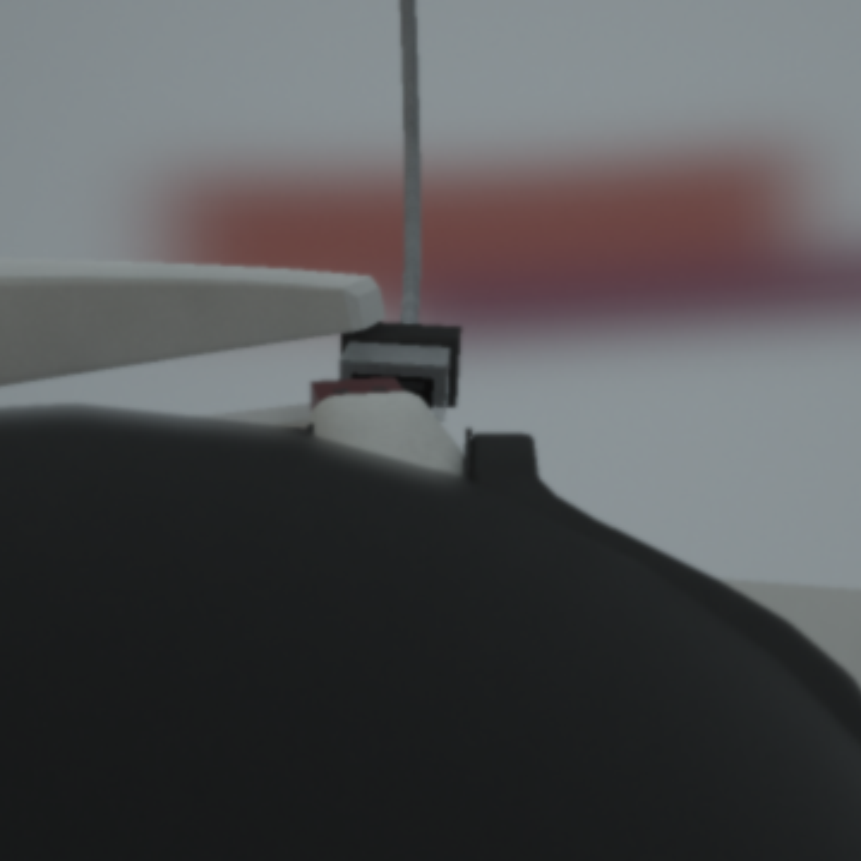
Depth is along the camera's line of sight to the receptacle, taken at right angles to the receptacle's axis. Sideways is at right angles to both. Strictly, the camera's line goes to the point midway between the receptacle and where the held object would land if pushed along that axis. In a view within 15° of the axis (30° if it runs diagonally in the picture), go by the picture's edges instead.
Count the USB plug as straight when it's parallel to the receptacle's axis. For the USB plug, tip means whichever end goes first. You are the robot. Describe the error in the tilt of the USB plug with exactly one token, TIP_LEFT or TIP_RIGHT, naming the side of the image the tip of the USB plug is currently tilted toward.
TIP_LEFT
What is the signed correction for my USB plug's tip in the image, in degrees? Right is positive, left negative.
17°
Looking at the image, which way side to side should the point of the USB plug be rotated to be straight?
Right
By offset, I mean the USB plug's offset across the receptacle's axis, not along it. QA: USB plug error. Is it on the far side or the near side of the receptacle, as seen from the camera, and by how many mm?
Near side, 1.5 mm
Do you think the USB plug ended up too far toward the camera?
Yes
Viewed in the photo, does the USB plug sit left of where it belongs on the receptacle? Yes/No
Yes
